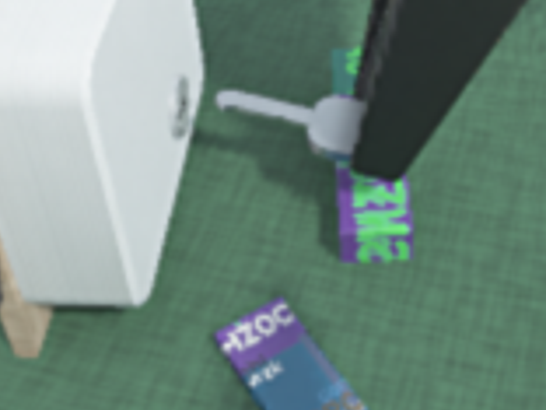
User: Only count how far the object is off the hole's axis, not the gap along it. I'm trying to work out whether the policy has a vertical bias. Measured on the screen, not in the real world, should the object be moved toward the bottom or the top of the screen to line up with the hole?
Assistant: Bottom
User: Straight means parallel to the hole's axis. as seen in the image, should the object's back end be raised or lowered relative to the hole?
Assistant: it should be raised.
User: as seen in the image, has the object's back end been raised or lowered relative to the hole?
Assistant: it's been lowered.
